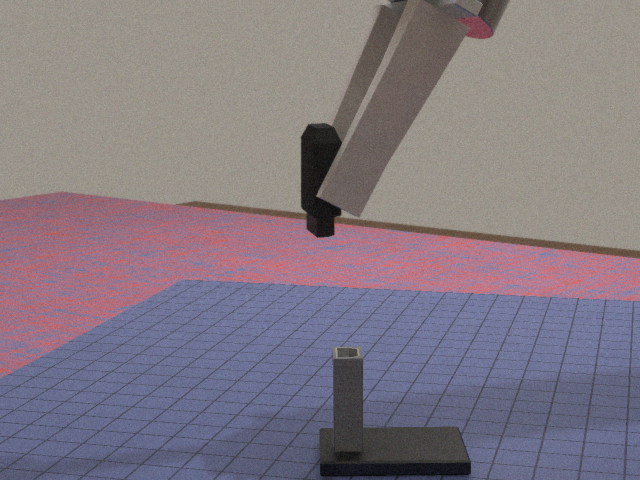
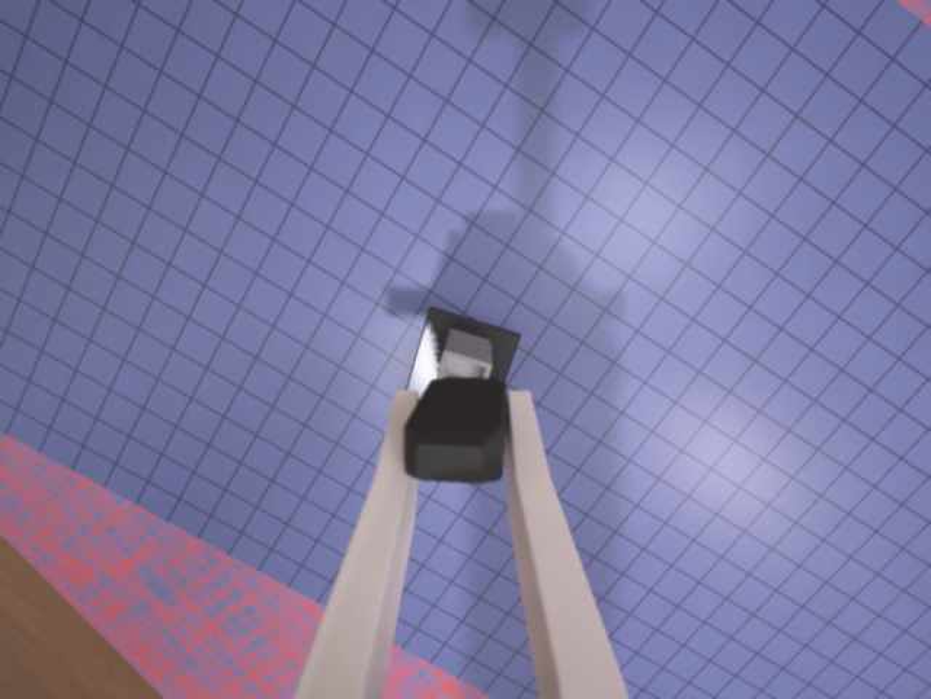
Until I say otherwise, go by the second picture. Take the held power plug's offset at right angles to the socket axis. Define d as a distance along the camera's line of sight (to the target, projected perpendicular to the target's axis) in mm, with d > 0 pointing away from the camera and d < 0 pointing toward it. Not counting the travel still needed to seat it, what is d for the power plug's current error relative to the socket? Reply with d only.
-10.7
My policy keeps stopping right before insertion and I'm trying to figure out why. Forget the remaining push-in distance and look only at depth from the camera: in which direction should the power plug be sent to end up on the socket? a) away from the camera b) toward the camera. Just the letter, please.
a
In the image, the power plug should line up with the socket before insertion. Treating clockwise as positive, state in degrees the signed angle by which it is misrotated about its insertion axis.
-17°
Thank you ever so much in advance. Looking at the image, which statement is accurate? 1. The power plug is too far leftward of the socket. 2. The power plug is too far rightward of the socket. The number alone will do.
2
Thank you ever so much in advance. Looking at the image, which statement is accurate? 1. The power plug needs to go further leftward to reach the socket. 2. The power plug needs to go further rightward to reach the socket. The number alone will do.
1
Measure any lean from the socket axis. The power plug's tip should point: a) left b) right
a
